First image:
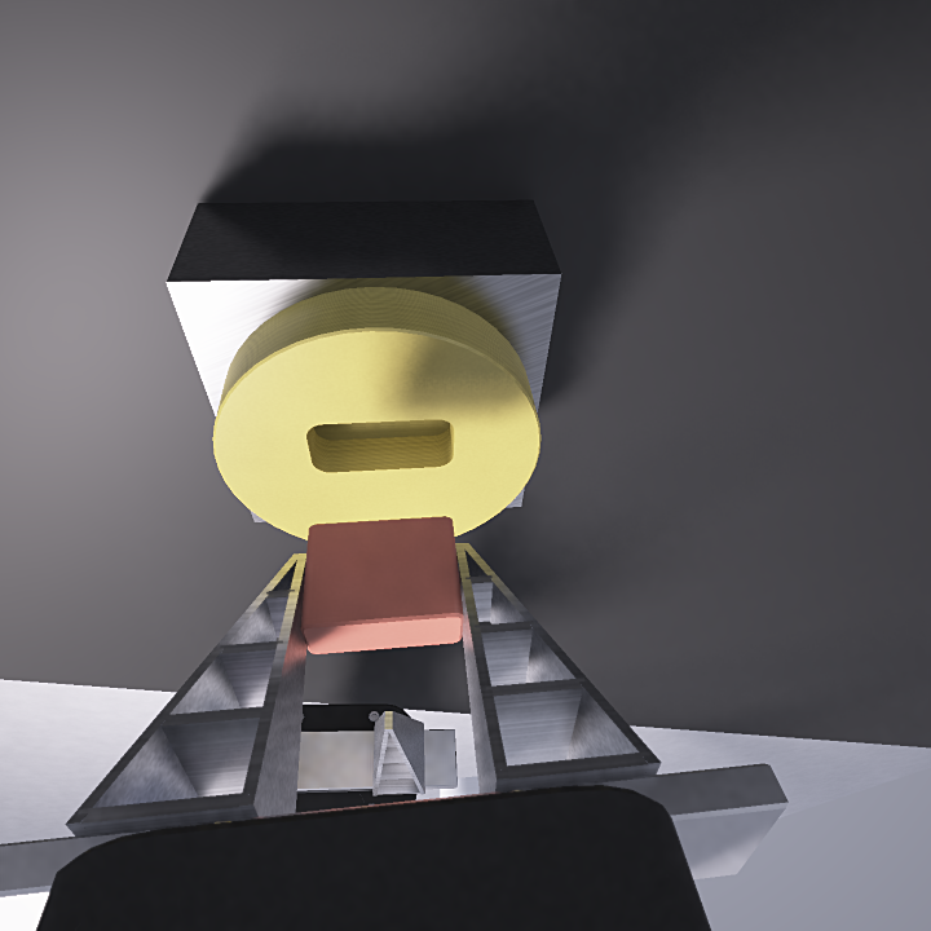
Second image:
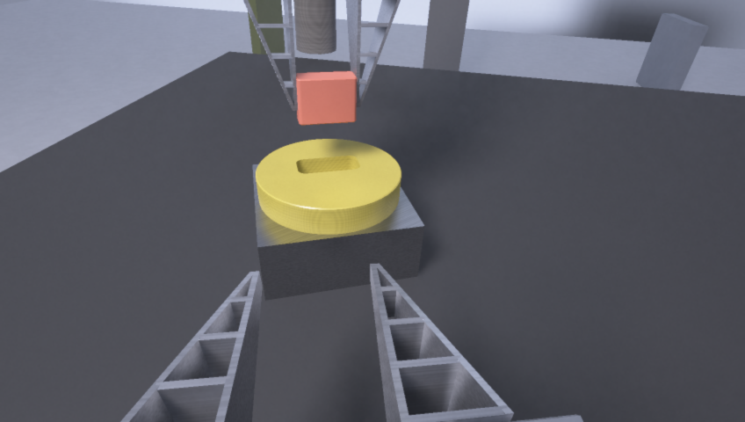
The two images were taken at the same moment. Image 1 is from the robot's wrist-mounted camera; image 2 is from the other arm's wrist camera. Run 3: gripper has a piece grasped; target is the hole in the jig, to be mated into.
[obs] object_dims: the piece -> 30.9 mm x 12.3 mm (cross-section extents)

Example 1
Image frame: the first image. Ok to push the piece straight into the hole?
Yes. It's lined up and straight, so guide it straight in.

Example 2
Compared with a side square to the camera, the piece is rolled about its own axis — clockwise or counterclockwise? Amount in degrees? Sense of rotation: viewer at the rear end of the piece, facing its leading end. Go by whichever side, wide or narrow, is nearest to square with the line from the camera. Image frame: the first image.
3 deg counterclockwise

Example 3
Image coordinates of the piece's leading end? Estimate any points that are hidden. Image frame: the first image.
[382, 535]

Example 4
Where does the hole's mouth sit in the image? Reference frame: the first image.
[382, 446]

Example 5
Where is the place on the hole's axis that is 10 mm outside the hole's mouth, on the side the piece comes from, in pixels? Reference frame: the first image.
[383, 477]

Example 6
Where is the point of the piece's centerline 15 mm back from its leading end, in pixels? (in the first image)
[383, 595]

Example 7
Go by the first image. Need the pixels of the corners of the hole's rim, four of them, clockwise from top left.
[303, 425], [455, 418], [453, 466], [314, 473]

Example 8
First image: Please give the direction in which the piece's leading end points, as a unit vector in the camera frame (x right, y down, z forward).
[-0.10, -0.75, 0.66]

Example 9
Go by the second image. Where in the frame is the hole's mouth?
[328, 164]

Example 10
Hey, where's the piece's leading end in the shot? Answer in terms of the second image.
[326, 119]

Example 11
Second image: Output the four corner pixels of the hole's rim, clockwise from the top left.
[295, 159], [355, 155], [361, 168], [298, 174]

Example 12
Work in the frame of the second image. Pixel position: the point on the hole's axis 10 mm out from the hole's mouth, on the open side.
[327, 148]

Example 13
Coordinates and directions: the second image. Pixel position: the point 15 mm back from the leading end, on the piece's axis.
[326, 92]

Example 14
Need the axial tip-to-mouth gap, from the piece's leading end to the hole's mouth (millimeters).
27.2

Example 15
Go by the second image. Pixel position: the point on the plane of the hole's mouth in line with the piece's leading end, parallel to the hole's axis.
[327, 163]

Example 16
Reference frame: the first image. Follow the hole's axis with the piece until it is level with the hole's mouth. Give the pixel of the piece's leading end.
[381, 445]

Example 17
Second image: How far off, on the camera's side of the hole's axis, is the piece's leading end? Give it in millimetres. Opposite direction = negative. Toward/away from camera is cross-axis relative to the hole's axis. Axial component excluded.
-0.3
